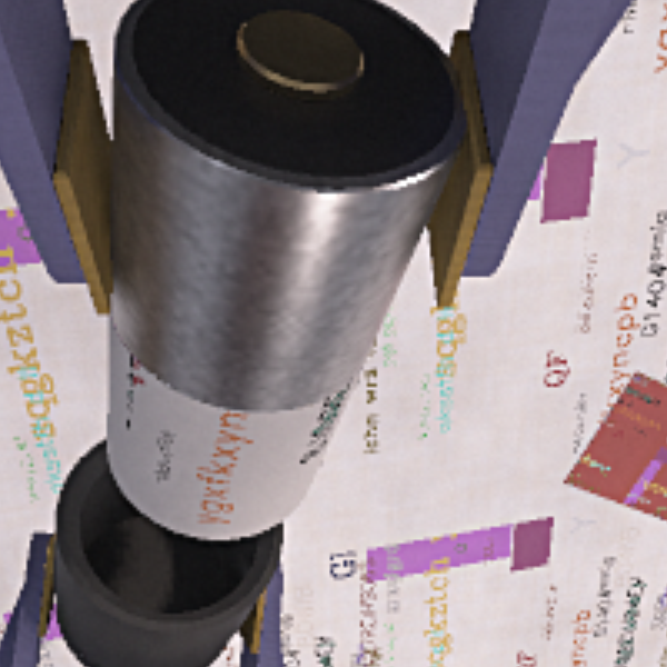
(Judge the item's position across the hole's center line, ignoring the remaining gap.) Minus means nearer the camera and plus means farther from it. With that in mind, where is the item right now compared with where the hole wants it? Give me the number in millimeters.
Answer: +1.8 mm
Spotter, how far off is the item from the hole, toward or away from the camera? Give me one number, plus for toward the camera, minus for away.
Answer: -1.8 mm
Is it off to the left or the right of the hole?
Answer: right
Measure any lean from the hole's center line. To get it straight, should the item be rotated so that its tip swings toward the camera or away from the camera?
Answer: Away from the camera
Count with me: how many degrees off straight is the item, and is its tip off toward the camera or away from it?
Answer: 2 degrees, toward the camera.
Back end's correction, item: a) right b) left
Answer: a
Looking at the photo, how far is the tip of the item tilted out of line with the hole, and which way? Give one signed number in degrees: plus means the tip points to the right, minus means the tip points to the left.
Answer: 4°
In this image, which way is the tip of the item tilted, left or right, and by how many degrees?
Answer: Right, 4 degrees
